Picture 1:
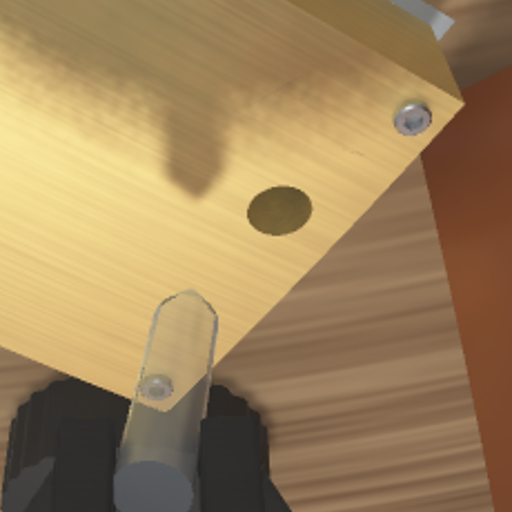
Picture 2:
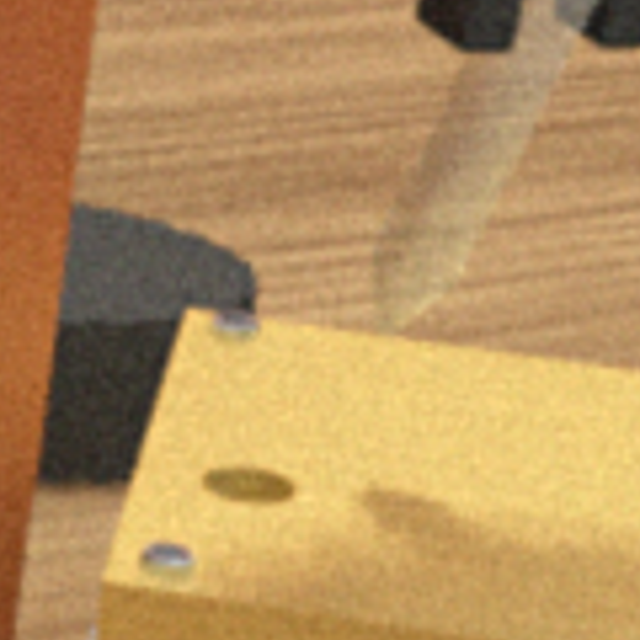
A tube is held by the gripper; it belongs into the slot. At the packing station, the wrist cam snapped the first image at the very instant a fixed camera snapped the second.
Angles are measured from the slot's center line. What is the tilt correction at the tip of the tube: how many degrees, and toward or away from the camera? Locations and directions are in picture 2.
9° toward the camera
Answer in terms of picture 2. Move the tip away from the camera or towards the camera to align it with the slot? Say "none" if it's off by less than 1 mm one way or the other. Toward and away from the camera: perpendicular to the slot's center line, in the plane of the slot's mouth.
towards
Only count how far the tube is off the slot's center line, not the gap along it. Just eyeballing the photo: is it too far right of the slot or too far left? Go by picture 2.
It's too far right.
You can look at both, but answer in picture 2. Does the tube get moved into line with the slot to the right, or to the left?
left
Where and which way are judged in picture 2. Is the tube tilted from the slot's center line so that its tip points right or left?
left
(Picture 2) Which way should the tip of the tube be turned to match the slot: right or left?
Right
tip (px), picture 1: (191, 294)
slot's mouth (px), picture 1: (279, 211)
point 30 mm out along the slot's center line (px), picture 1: (305, 364)
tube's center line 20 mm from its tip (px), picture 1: (175, 373)
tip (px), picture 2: (382, 327)
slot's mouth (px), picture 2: (248, 484)
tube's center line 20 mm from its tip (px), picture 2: (465, 161)
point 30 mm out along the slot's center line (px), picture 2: (290, 198)
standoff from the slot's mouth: 14.9 mm
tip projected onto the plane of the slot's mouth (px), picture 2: (361, 467)
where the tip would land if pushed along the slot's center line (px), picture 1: (186, 222)
